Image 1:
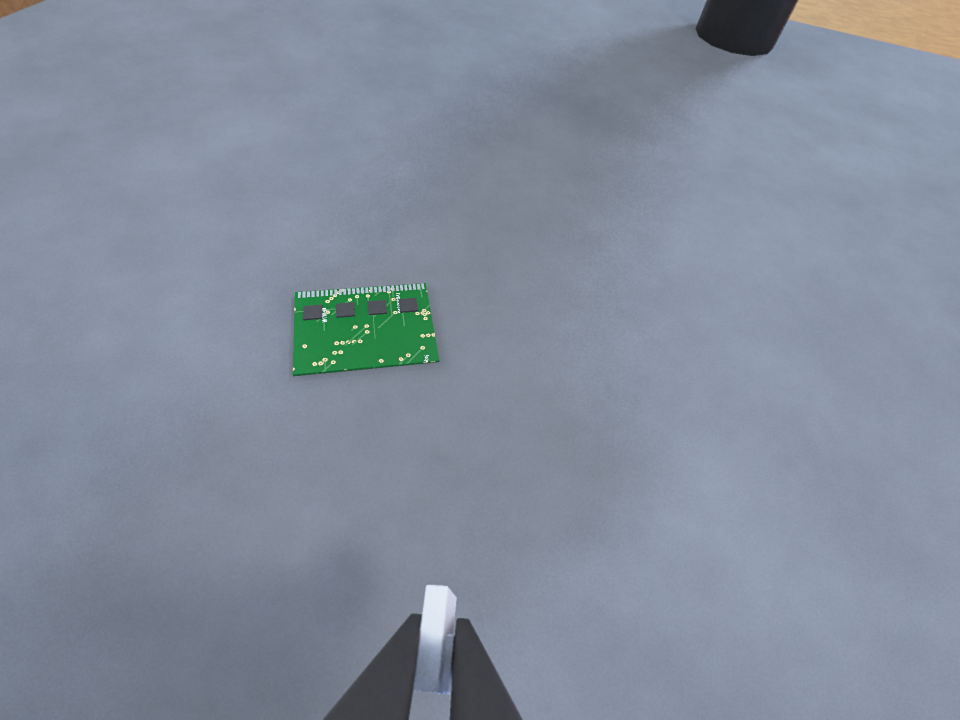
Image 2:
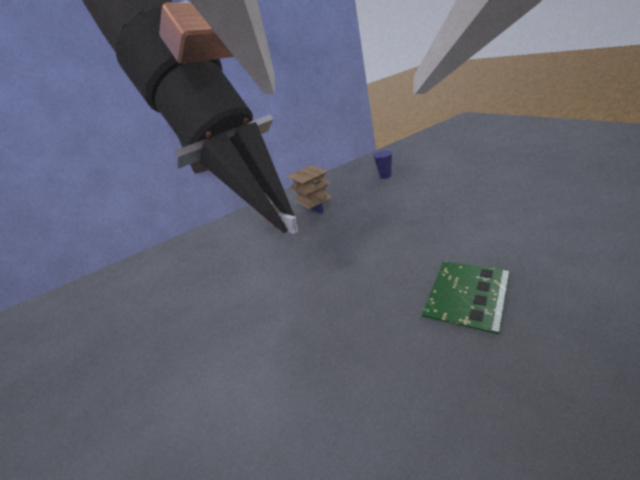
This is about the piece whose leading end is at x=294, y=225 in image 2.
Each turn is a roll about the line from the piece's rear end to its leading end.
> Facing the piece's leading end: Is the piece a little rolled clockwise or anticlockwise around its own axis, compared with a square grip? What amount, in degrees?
10.7° clockwise
